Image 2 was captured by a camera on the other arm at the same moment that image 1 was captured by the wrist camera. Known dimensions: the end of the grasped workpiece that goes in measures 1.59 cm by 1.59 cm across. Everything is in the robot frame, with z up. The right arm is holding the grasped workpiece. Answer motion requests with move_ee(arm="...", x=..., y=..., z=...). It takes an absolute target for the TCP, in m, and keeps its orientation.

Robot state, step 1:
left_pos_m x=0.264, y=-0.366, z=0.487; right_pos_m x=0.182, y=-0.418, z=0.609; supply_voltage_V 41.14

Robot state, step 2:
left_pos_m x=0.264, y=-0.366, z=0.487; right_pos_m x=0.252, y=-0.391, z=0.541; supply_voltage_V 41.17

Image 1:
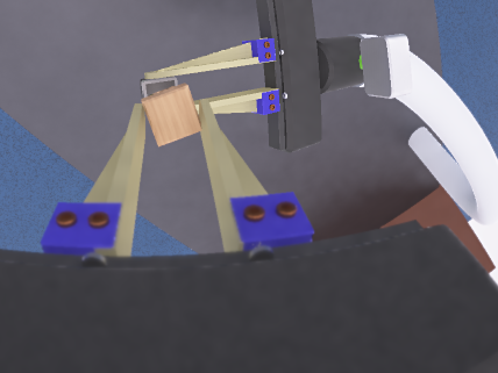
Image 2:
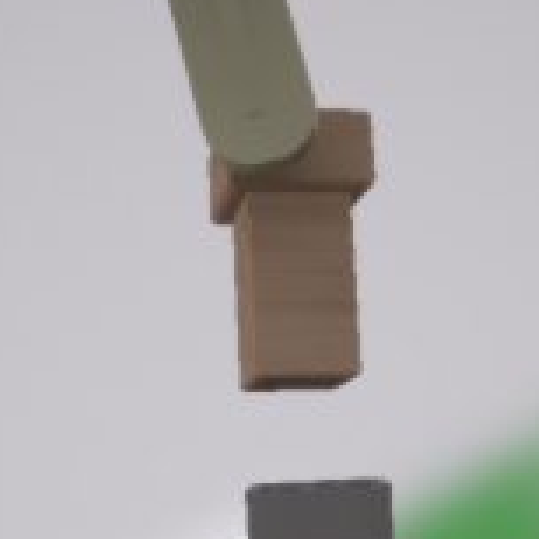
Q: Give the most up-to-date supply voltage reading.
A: 41.17 V
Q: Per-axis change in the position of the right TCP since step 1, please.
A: x=0.070, y=0.027, z=-0.068
